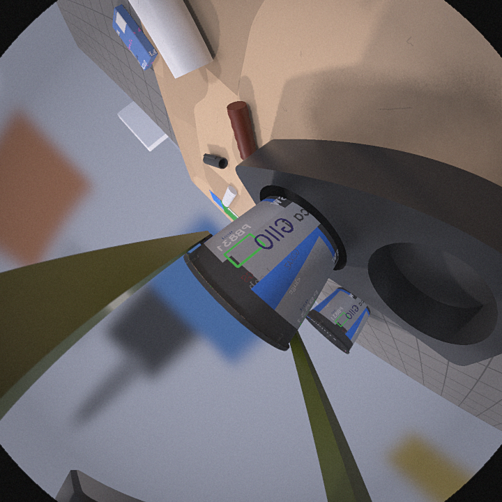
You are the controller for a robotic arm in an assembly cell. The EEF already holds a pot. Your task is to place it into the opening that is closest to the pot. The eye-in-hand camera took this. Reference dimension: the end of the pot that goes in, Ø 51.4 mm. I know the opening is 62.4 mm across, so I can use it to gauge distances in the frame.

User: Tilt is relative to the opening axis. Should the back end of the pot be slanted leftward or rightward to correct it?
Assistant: It should be slanted leftward.
